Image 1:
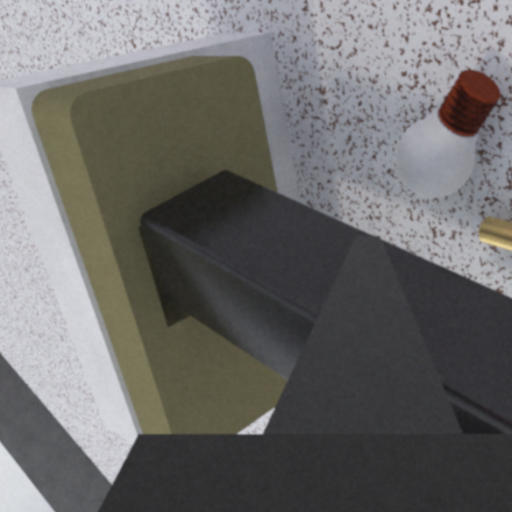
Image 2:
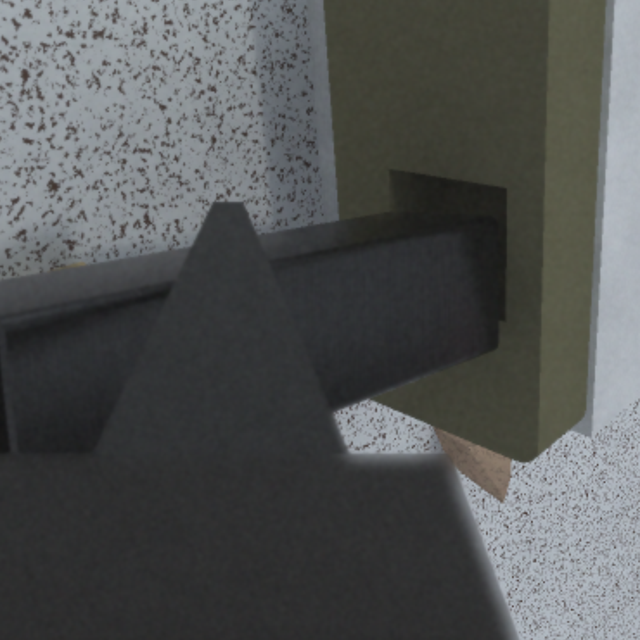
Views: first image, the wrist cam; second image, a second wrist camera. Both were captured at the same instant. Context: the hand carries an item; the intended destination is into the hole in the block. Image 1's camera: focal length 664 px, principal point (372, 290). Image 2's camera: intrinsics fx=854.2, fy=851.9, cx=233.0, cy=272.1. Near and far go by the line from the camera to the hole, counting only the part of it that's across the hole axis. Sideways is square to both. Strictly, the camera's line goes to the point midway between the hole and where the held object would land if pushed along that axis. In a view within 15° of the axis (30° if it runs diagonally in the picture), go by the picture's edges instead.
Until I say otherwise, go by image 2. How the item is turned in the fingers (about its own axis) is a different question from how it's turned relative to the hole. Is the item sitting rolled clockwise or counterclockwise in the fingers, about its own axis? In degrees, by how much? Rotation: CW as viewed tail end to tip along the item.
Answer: 14° counterclockwise
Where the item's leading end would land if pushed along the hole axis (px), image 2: (448, 274)
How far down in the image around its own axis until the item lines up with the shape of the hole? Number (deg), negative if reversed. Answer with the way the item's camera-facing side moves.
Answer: 7
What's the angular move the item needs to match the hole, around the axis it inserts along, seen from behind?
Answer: 7 degrees clockwise
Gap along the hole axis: 3.1 mm
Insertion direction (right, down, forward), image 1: [-0.75, -0.23, 0.63]
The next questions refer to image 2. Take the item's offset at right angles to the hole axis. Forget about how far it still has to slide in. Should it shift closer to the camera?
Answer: Yes
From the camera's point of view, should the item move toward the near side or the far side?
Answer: Toward the near side.
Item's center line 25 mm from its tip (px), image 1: (257, 269)
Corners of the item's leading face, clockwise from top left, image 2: (385, 210), (497, 215), (498, 353), (389, 333)
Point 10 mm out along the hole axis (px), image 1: (220, 264)
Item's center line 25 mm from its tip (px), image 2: (367, 298)
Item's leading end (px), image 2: (439, 278)
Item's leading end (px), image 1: (198, 236)
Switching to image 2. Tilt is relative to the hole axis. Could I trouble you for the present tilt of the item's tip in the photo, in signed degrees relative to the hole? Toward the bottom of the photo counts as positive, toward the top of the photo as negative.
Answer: +9°
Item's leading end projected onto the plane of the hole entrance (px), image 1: (192, 234)
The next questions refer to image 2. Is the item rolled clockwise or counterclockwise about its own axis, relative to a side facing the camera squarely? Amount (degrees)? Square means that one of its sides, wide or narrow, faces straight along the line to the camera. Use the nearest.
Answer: 18° clockwise
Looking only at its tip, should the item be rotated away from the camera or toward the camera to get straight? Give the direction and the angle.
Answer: Toward the camera, 6°
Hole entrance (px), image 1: (199, 257)
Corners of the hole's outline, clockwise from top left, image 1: (137, 226), (230, 189), (251, 283), (167, 327)
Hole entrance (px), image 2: (445, 243)
